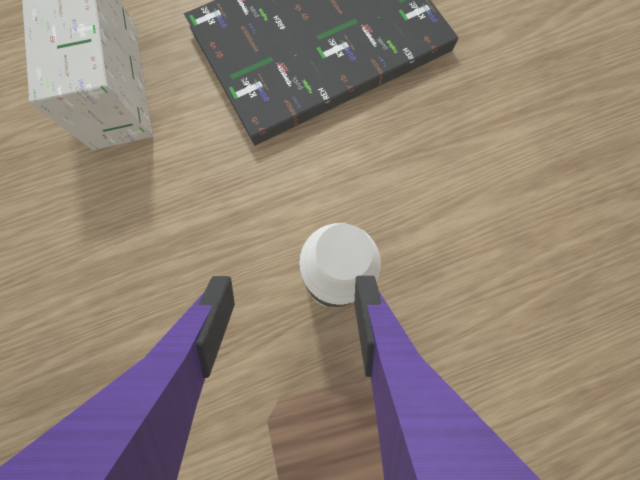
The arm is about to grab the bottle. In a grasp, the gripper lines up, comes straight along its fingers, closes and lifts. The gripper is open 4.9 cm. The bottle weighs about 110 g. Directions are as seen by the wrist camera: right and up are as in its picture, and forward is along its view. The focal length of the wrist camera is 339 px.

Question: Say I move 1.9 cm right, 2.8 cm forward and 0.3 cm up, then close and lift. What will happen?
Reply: It slips out as the fingers close.

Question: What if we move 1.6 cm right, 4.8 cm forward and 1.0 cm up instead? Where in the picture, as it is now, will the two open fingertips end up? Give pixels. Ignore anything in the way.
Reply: (285, 258) and (375, 258)

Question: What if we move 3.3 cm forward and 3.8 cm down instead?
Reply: (250, 355) and (347, 355)

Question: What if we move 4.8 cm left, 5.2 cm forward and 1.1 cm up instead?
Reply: (170, 257) and (258, 256)

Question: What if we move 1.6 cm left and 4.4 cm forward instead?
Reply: (224, 278) and (316, 278)
